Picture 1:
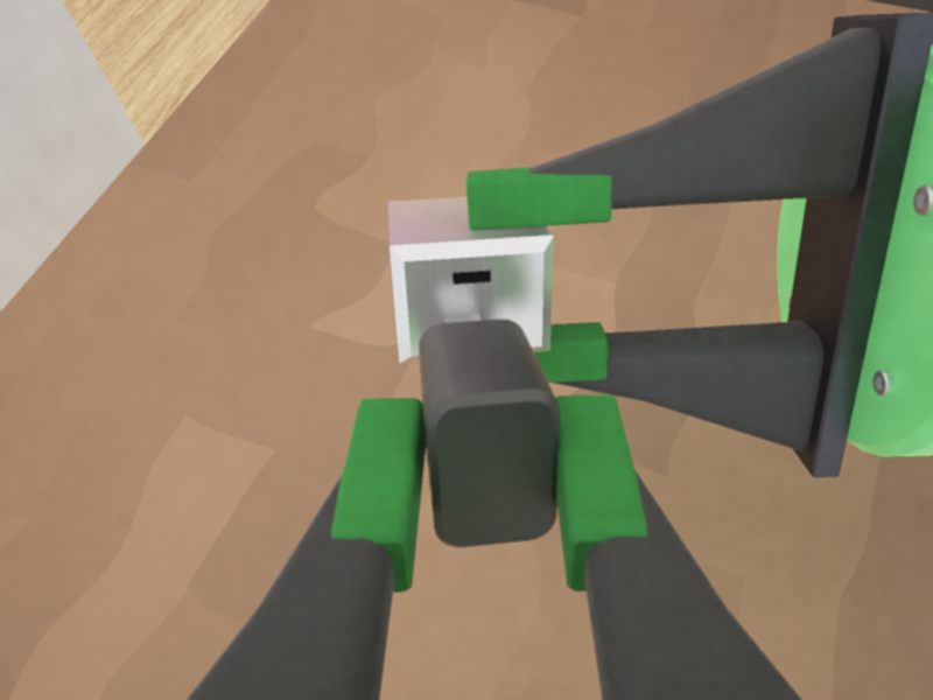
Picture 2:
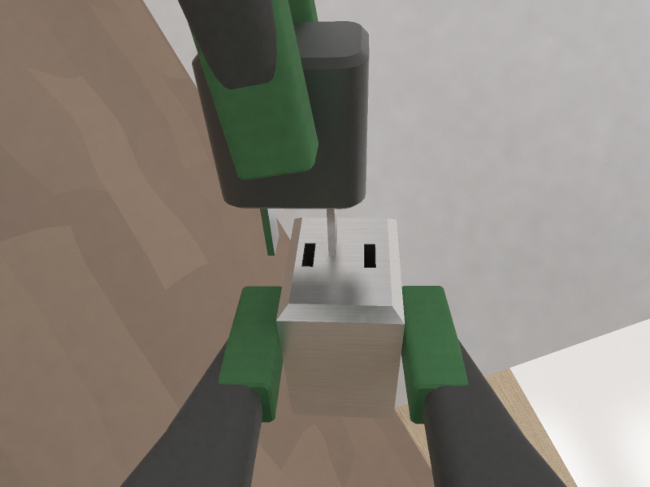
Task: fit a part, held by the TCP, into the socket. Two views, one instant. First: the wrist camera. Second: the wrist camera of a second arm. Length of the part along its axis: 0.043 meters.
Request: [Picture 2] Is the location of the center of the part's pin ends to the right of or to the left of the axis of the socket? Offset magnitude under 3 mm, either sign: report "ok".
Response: left
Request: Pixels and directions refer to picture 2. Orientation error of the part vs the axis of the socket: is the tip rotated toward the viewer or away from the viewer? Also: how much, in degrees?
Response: 0°
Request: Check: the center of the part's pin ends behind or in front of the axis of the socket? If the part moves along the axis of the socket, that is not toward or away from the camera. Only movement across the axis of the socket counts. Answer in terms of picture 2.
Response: behind
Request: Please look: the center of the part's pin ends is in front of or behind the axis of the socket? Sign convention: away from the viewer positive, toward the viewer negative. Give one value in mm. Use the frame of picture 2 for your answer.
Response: 3
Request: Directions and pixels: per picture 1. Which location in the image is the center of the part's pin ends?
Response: [463, 346]
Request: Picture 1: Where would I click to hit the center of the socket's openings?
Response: [472, 309]
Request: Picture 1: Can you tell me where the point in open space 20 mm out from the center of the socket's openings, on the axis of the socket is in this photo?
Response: [487, 354]
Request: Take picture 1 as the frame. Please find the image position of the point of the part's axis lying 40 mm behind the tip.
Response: [493, 467]
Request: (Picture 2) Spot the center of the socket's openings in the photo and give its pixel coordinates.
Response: [339, 255]
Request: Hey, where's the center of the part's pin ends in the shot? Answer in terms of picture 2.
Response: [303, 247]
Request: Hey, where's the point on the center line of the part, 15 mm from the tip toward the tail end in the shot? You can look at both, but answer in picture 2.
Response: [297, 189]
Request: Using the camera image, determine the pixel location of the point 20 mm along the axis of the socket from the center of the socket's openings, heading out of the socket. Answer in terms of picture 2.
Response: [337, 173]
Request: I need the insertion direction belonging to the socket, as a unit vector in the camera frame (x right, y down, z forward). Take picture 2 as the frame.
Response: [0.04, 0.74, 0.67]
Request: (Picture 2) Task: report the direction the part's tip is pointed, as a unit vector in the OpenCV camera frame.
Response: [0.04, 0.74, 0.67]
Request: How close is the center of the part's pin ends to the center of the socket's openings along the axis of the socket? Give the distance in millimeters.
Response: 0 mm
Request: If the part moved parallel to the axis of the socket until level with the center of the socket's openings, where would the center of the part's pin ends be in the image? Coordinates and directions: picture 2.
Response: [303, 247]
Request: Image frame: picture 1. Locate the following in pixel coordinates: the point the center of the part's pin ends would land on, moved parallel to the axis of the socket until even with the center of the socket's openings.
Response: [463, 346]
